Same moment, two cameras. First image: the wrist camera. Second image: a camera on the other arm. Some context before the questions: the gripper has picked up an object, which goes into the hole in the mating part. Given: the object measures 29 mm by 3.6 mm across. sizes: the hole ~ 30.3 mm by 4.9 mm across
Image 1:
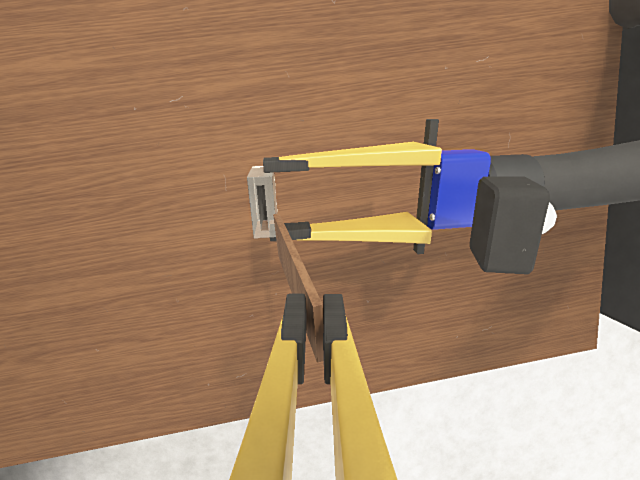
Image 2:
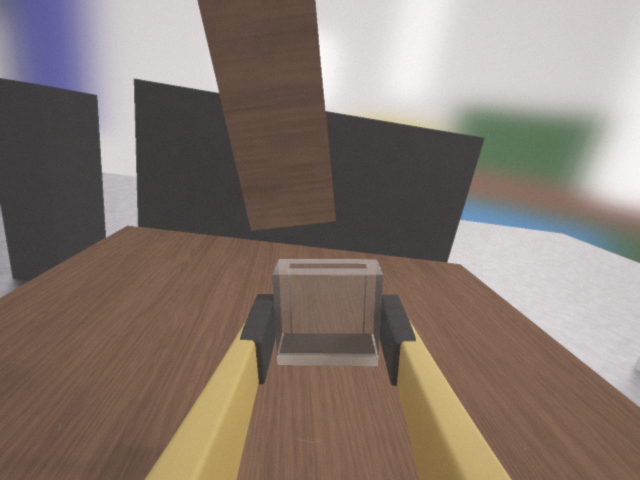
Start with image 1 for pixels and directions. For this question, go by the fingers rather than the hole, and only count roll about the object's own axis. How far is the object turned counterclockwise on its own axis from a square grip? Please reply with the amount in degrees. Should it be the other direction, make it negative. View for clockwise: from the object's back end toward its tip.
4
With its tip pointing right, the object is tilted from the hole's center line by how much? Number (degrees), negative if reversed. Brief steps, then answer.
Tip at (278, 235)
50 mm back along its center line: (297, 281)
If it were straight, that would be at (277, 275)
The difference has a component of 21.2 px right
At about 2.15 px/mm, that's 21.2 / 2.15 = 9.9 mm
Its back end leans asin(9.9 / 50) = 11° that way, so its tip points left
Answer: -11
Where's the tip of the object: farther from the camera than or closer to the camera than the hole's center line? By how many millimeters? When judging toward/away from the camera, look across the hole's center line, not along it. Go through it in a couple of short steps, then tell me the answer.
Image 1: tip at (278, 235), hole at (262, 208)
Image 2: tip at (293, 224), hole at (327, 266)
Let g be the gap along the axis, d the offset away from image 1's camera, and s the offset to the right in image 1
s ≈ 11.7 mm
In image 1 it looks 13.9 mm out along the axis: 0.29 g + 0.95 d - 0.09 s = 13.9
In image 2 it looks 14.4 mm out along the axis: 0.92 g + 0.07 d - 0.38 s = 14.4
Solving: g = 19.7 mm, d = 9.7 mm
Answer: farther, 9.7 mm
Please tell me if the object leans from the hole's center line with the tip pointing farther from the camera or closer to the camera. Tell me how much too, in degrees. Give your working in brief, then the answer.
Tip at (278, 235)
50 mm back along its center line: (297, 281)
If it were straight, that would be at (277, 275)
The difference has a component of 5.7 px farther from the camera
At about 1.9 px/mm, that's 5.7 / 1.9 = 3.0 mm
Its back end leans asin(3.0 / 50) = 3° that way, so its tip points closer to the camera
Answer: closer, 3 degrees
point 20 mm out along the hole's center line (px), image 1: (260, 218)
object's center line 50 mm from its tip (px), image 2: (266, 57)
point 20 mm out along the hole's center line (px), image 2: (327, 216)
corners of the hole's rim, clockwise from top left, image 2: (289, 263), (365, 263), (366, 268), (288, 268)
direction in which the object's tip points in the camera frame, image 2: [0.11, 0.87, 0.47]
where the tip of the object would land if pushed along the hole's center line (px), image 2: (295, 276)
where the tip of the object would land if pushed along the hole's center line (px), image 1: (279, 224)
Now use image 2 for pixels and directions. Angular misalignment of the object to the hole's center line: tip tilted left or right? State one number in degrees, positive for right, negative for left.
6
